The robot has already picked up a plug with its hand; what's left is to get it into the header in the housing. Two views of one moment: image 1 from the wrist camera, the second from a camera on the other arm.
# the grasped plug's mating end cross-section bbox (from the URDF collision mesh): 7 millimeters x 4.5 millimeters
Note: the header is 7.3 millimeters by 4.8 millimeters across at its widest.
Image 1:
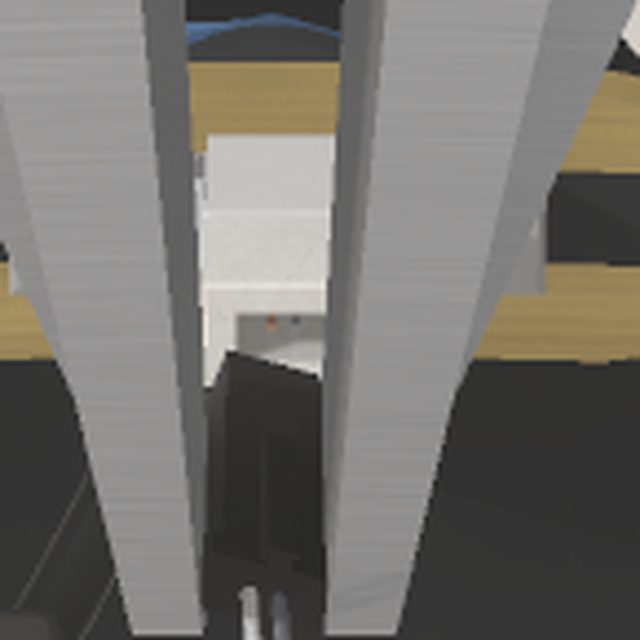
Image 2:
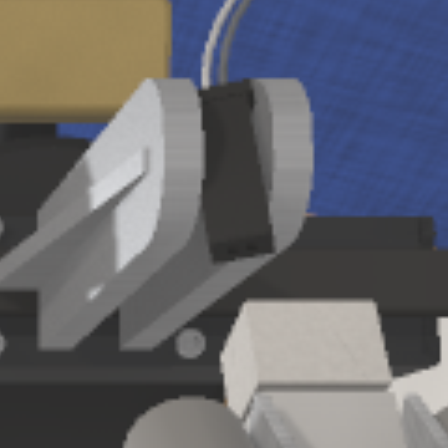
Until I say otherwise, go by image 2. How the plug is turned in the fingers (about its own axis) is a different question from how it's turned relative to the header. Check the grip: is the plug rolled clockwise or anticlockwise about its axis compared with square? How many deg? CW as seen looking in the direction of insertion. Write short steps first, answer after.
Across its tip, its midline runs from (210, 255) to (274, 242)
Square in the fingers, that would run from (210, 249) to (273, 249)
So it's rolled about 19° clockwise
Final answer: 19° clockwise
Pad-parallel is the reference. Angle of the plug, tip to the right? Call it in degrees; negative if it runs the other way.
0
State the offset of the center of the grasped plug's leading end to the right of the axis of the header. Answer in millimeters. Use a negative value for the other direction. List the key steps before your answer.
Tip at (242, 249), header at (294, 326)
Gap along the axis ≈ 14.9 mm
Pushed straight in, it lands at (261, 363)
Its miss has a component of 38.9 px to the left
Scale that way ≈ 10.02 px/mm
Offset = 38.9 / 10.02 = 3.9 mm
Final answer: -3.9
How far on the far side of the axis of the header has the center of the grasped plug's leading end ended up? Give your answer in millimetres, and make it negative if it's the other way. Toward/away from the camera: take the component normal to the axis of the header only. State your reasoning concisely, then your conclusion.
Image 2: tip at (242, 249), header at (294, 326)
Image 1: tip at (263, 383), header at (283, 338)
Let g be the gap along the axis, d the offset away from image 2's camera, and s the offset to the right in image 2
s ≈ -3.9 mm
In image 2 it looks 9.6 mm out along the axis: 0.86 g - 0.52 d - 0.01 s = 9.6
In image 1 it looks 3.2 mm out along the axis: 0.6 g - 0.75 d + 0.28 s = 3.2
Solving: g = 14.8 mm, d = 6.1 mm
Final answer: +6.1
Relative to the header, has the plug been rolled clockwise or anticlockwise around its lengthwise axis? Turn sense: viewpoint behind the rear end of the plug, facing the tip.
clockwise
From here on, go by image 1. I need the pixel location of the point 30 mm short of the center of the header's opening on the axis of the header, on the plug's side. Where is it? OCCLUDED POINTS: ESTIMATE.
(286, 603)
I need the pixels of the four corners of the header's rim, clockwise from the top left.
(236, 314), (330, 314), (328, 362), (237, 362)
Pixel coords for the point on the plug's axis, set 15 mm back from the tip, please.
(263, 523)
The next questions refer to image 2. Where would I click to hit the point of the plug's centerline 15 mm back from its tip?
(223, 143)
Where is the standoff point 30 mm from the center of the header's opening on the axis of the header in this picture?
(252, 101)
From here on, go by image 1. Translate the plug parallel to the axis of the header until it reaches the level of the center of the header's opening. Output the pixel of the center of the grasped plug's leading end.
(263, 264)
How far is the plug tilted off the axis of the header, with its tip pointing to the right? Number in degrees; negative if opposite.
0
